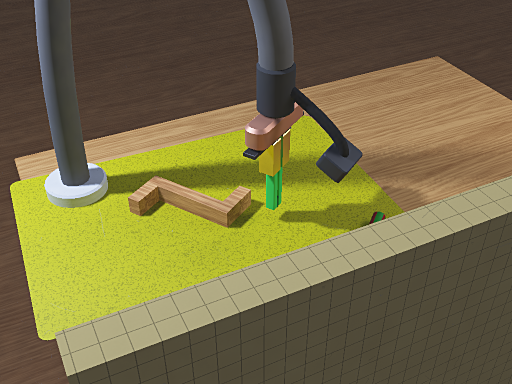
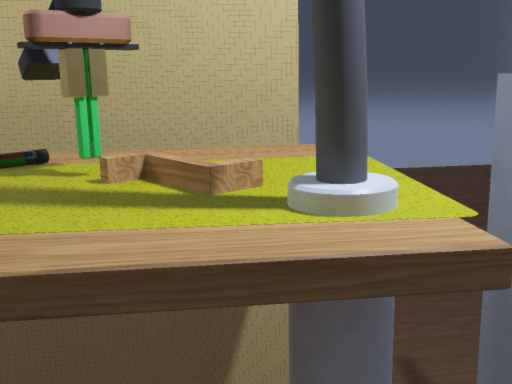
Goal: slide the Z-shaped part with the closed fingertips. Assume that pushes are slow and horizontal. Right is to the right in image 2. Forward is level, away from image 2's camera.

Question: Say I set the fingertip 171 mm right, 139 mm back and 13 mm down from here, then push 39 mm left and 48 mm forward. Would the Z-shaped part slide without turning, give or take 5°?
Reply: Yes
